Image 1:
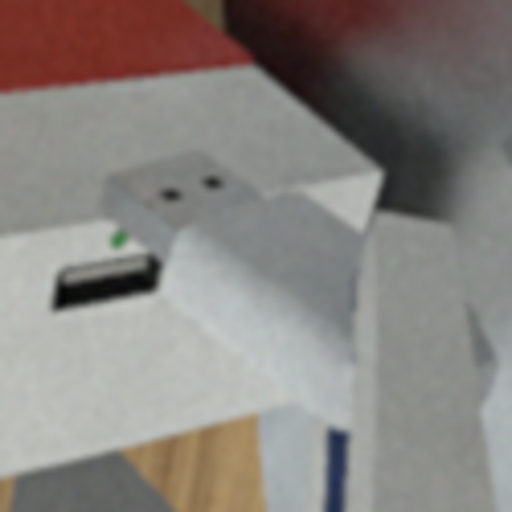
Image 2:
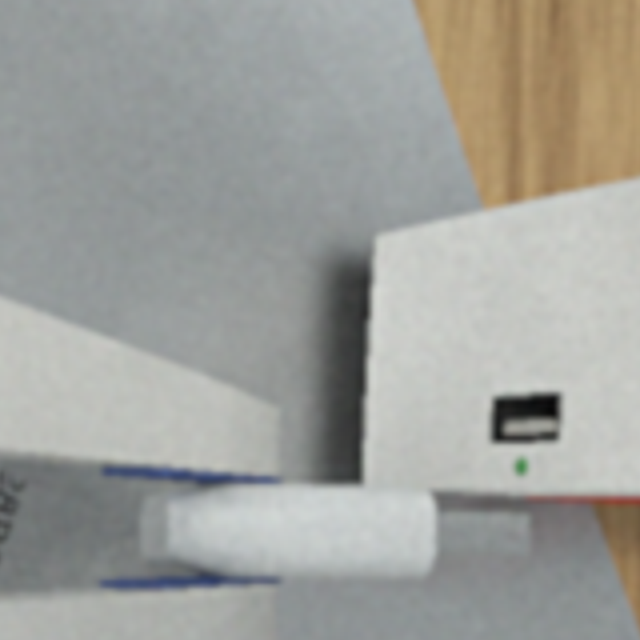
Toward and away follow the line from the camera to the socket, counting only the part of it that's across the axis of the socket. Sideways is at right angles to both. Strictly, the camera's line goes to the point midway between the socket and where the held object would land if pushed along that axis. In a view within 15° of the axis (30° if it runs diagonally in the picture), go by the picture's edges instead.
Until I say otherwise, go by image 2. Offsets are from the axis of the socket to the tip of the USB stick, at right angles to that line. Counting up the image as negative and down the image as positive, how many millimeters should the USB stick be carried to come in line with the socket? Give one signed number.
-13 mm
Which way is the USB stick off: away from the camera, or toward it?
away
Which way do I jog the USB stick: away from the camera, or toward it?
toward
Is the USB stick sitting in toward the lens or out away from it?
out
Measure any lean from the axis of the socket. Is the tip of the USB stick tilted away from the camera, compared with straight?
No
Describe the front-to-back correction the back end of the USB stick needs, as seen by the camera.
Leaning toward the camera
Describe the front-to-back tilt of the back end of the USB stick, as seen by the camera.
Leaning away from the camera
